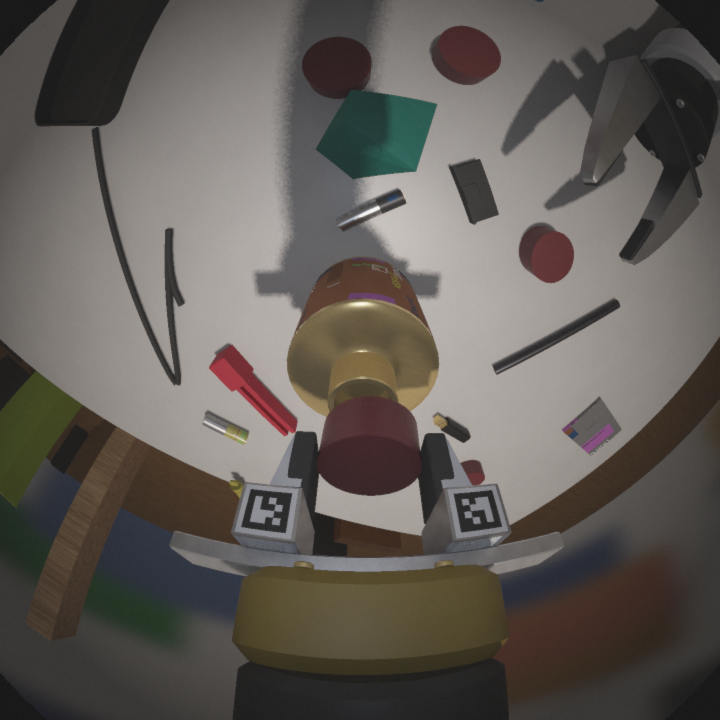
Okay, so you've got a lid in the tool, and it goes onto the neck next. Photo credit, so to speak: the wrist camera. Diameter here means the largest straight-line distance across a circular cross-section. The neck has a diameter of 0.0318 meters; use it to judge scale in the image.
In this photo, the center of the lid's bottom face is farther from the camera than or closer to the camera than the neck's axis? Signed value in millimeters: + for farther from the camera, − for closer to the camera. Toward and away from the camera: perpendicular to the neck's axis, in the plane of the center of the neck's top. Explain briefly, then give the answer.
Leading end at [370, 431], neck at [363, 405]
Gap along the axis ≈ 14.6 mm
Pushed straight on, it lands at [370, 406]
Its miss has a component of 0.8 px farther from the camera
Scale that way ≈ 1.61 px/mm
Offset = 0.8 / 1.61 = 0.5 mm
=> 0.5
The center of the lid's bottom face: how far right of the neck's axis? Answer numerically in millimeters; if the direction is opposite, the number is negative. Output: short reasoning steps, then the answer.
Leading end at [370, 431], neck at [363, 405]
Gap along the axis ≈ 14.6 mm
Pushed straight on, it lands at [370, 406]
Its miss has a component of 6.9 px right
Scale that way ≈ 2.25 px/mm
Offset = 6.9 / 2.25 = 3.1 mm
=> 3.1
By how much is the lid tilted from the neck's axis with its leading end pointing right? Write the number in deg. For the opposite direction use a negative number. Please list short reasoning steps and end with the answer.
Leading end at [370, 431]
10 mm back along its center line: [369, 449]
If it were straight, that would be at [371, 450]
The difference has a component of 1.2 px left
At about 2.6 px/mm, that's 1.2 / 2.6 = 0.5 mm
Its tail end leans asin(0.5 / 10) = 3° that way, so its leading end points right
=> 3
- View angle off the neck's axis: 44 deg
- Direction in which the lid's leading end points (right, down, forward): [0.06, -0.56, 0.82]
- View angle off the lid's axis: 47 deg
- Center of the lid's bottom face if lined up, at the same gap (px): [363, 430]
